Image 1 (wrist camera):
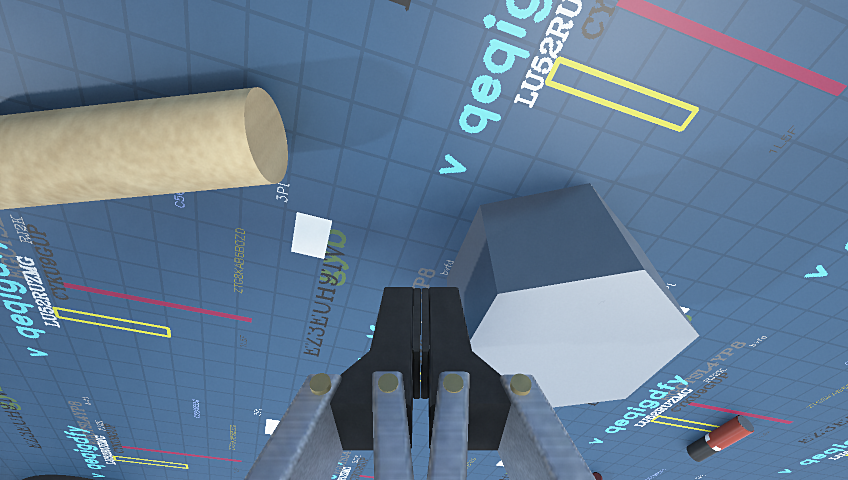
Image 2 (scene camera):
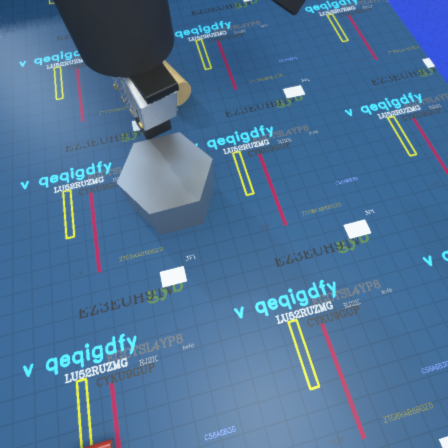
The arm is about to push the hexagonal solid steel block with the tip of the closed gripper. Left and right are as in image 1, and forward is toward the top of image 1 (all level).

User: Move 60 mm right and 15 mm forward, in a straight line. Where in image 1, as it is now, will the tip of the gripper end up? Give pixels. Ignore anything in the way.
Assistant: (633, 277)

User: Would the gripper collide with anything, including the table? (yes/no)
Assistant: yes

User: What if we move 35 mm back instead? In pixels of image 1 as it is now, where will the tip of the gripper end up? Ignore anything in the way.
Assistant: (421, 377)
